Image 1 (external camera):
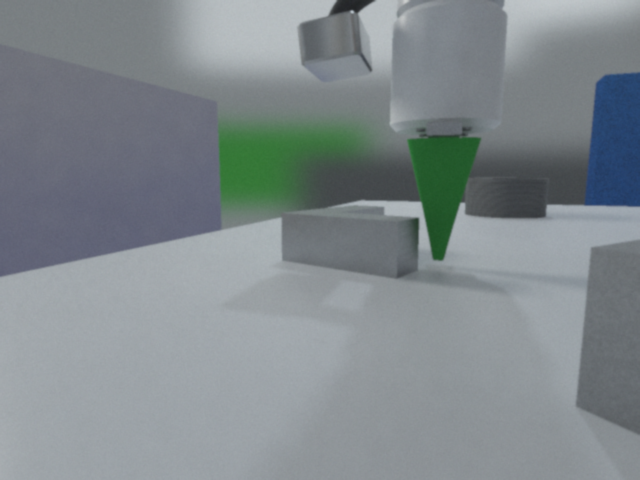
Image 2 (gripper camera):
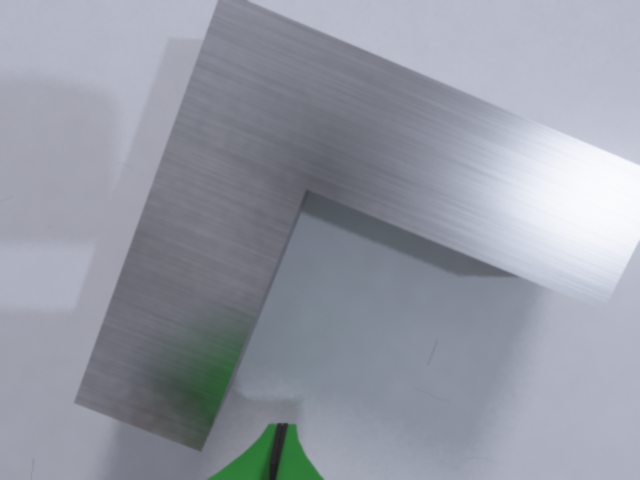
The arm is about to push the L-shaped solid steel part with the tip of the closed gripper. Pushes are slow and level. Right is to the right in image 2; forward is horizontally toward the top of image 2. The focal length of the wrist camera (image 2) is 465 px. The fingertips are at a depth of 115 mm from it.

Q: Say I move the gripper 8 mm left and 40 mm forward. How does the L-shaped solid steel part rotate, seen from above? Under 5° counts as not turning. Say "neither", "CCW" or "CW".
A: CW

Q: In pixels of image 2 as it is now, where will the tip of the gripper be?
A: (246, 276)

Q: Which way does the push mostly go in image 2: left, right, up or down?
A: up

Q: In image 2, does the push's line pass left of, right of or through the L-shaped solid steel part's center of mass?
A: Left of it

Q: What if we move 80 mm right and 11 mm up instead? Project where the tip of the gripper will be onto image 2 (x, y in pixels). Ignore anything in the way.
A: (635, 461)
